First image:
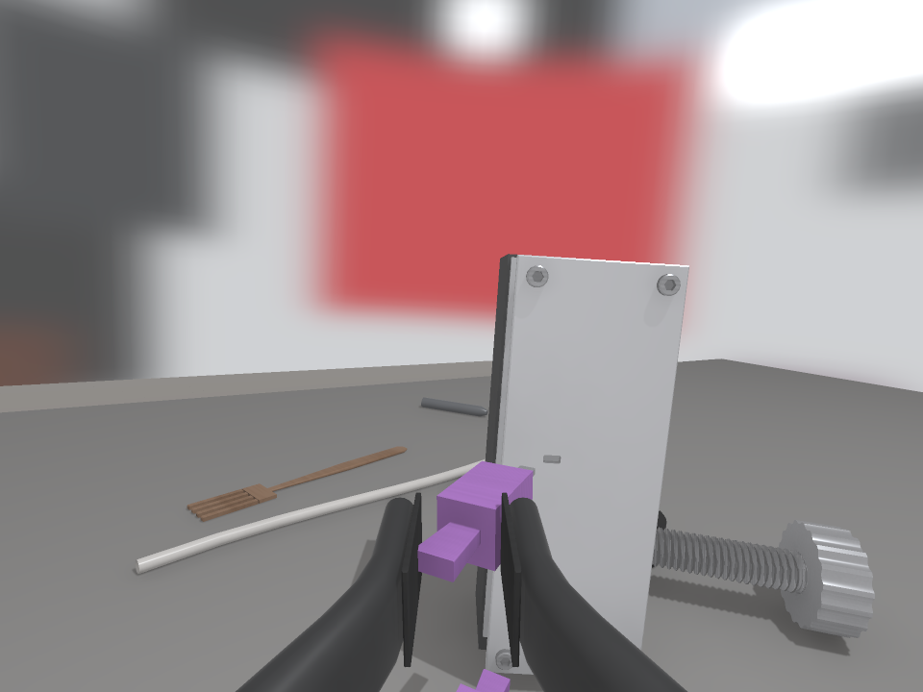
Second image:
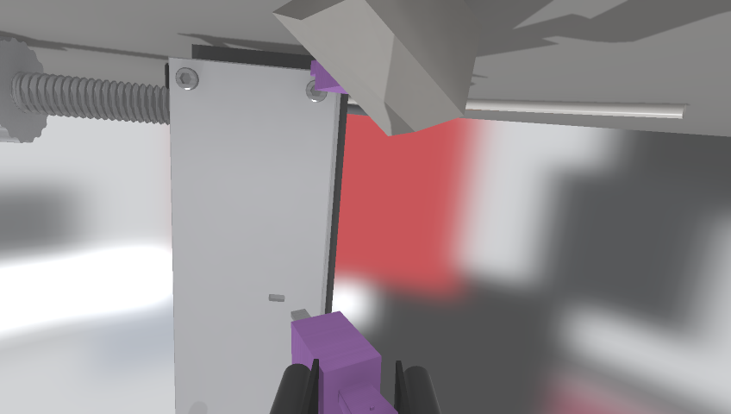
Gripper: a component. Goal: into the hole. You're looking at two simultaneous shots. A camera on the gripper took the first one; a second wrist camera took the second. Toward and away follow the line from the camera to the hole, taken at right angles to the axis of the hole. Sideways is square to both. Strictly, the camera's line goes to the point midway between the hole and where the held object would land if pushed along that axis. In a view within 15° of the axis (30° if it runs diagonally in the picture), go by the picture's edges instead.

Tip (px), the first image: (527, 469)
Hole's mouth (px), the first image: (551, 459)
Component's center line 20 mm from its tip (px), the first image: (497, 499)
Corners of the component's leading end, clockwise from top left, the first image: (519, 465), (535, 467), (535, 474), (519, 471)
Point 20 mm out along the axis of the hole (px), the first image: (567, 490)
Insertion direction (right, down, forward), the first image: [0.00, -0.13, 0.99]
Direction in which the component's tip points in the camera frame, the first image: [0.46, -0.12, 0.88]
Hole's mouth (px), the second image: (276, 298)
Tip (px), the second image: (298, 312)
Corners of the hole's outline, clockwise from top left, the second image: (268, 293), (284, 295), (284, 302), (268, 300)
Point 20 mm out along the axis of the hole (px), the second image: (259, 332)
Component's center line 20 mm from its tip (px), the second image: (323, 349)
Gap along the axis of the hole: 8.3 mm
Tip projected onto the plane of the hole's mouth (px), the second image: (302, 299)
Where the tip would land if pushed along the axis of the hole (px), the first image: (523, 458)

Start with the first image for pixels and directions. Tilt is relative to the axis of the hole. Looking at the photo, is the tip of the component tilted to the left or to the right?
To the right.

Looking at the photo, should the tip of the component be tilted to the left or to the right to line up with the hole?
To the left.

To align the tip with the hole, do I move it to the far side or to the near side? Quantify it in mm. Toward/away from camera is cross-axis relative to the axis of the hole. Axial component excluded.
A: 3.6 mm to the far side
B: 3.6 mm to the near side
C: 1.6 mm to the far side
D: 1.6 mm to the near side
A

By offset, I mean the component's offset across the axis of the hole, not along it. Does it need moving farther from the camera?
Yes.

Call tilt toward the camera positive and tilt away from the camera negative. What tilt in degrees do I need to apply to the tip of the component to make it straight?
+12°

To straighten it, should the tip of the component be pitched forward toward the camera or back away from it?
The tip should be pitched forward toward the camera.

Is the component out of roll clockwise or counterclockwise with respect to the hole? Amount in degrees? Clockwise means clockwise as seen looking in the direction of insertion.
4° counterclockwise

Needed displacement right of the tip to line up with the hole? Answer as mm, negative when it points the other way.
+7.2

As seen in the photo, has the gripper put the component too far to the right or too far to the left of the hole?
It has put it too far to the left.

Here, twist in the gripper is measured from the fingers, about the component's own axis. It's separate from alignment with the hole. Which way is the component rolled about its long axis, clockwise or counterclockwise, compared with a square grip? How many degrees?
0°
